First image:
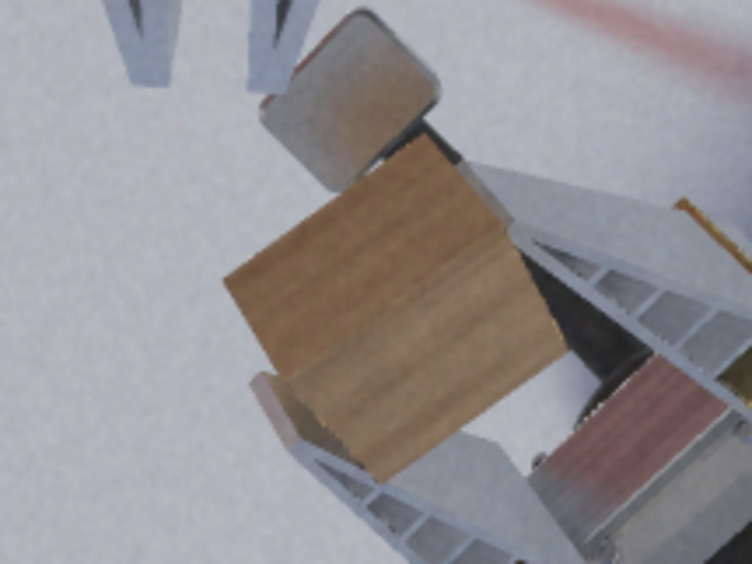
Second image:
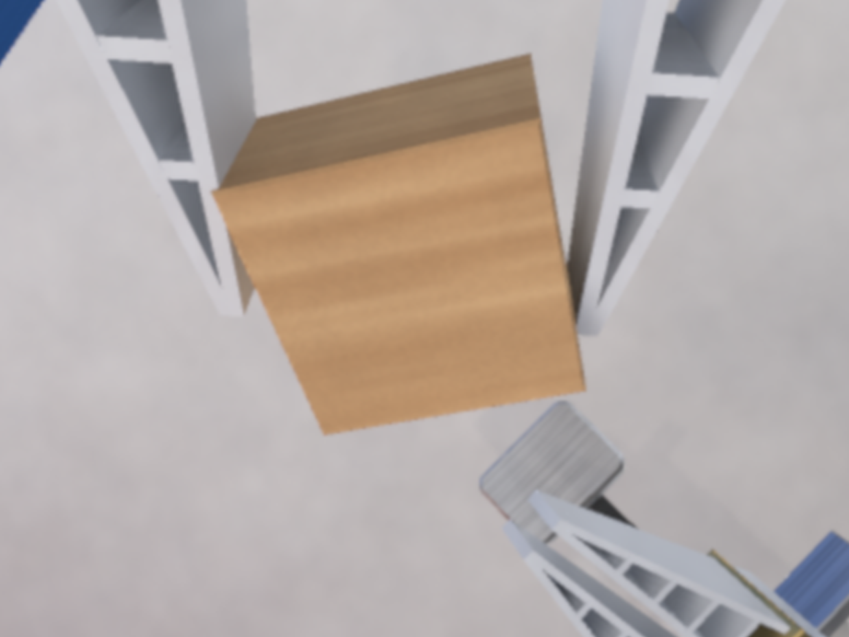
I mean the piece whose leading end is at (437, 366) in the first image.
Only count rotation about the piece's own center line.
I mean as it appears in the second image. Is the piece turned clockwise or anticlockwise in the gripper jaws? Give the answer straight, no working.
Anticlockwise
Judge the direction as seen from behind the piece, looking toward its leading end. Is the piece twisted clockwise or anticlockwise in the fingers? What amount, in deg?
16 deg anticlockwise
